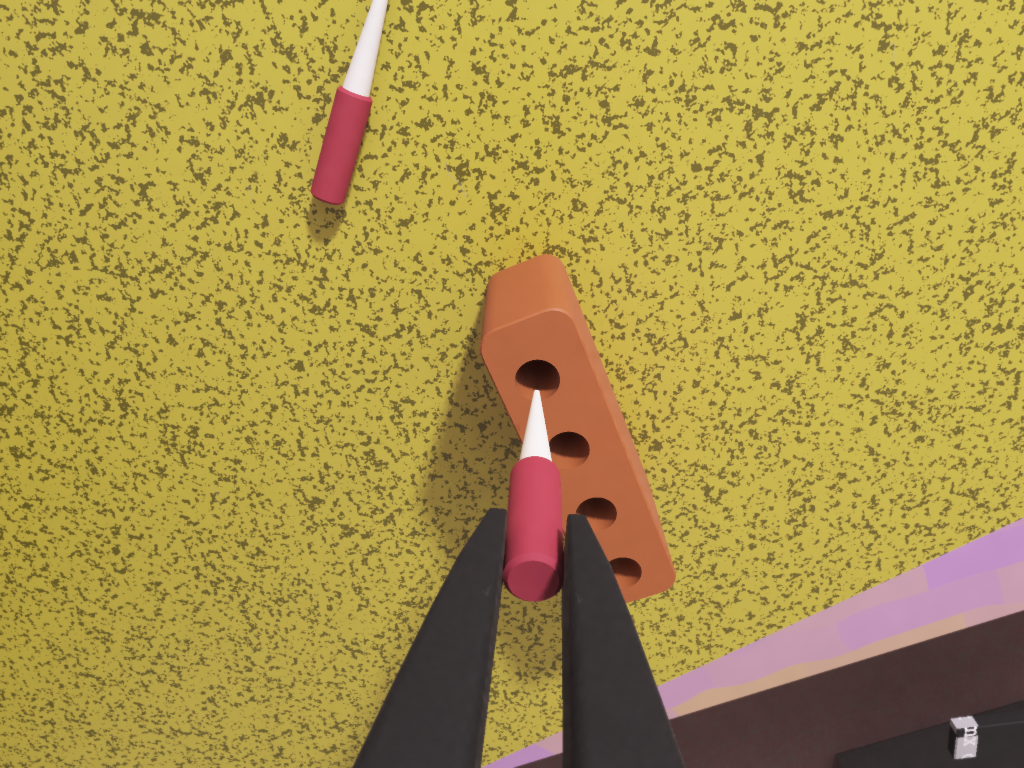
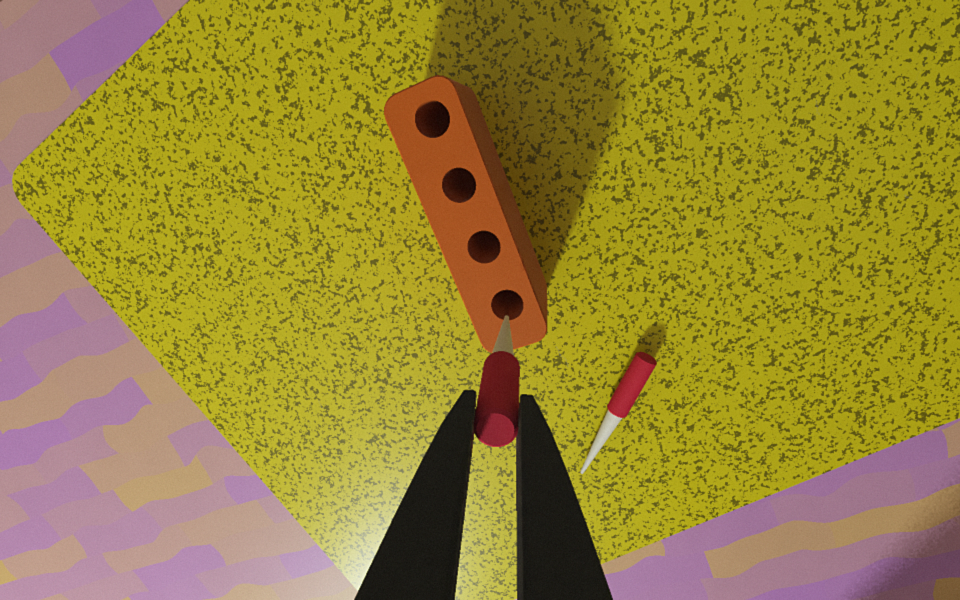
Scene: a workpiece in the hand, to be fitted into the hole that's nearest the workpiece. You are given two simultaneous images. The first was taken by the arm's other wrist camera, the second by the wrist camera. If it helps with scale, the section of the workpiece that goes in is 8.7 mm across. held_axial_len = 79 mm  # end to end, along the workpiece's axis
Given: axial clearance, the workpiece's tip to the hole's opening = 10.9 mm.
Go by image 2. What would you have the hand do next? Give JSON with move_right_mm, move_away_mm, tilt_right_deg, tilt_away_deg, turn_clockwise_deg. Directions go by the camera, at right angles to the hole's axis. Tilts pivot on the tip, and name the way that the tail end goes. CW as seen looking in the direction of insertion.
{"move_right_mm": -0.7, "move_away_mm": -1.2, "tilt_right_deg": -2, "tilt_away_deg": 0, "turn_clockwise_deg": 0}
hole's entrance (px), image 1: (537, 380)
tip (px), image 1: (536, 392)
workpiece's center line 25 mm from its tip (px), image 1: (535, 436)
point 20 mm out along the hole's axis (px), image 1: (539, 411)
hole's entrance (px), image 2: (507, 305)
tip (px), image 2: (506, 317)
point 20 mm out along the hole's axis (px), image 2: (503, 322)
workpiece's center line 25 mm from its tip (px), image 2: (504, 343)
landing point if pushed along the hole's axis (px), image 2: (508, 308)
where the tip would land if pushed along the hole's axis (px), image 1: (535, 376)
